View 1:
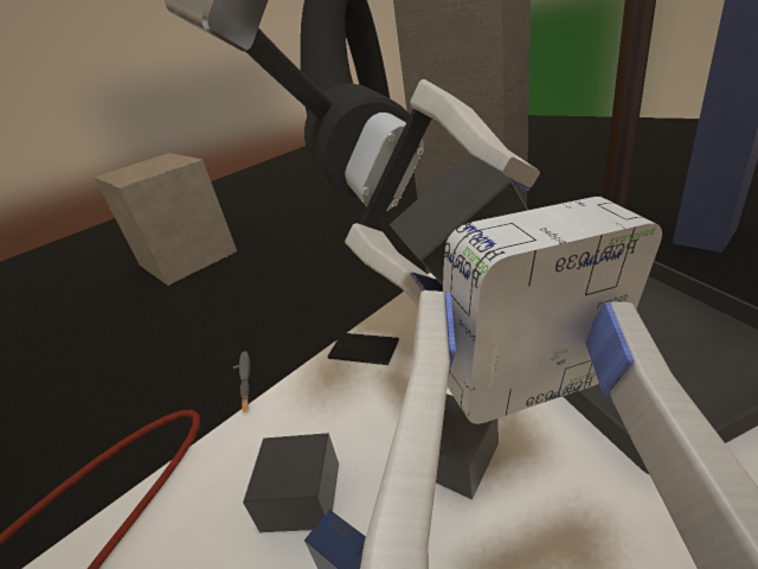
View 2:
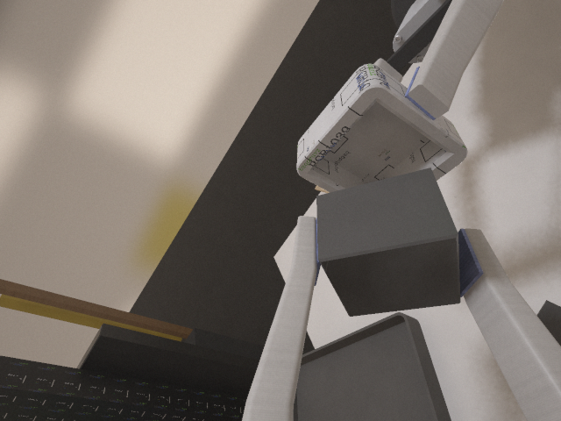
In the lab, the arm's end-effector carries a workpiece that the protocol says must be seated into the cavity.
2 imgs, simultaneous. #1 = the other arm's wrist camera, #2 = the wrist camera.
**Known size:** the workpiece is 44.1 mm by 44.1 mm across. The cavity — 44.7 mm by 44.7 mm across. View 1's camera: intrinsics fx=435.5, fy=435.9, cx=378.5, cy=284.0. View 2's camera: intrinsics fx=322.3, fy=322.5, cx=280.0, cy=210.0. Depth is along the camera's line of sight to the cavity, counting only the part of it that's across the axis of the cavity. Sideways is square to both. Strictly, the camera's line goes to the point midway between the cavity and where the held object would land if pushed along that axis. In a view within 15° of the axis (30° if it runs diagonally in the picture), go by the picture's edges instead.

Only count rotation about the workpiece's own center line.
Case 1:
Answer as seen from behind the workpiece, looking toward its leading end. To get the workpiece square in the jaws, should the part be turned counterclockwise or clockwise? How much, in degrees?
clockwise, 25.0 deg
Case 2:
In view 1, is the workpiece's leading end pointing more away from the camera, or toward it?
toward
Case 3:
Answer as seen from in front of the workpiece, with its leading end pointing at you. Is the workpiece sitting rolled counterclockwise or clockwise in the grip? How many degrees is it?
clockwise, 25.0 deg
